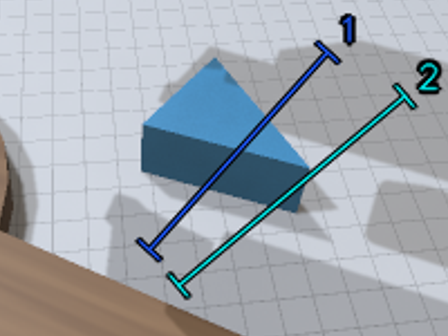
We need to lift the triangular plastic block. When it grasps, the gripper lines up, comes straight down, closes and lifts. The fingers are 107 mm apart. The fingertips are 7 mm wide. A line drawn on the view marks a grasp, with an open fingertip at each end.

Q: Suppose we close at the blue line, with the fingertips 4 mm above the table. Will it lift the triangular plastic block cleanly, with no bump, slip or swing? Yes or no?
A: Yes
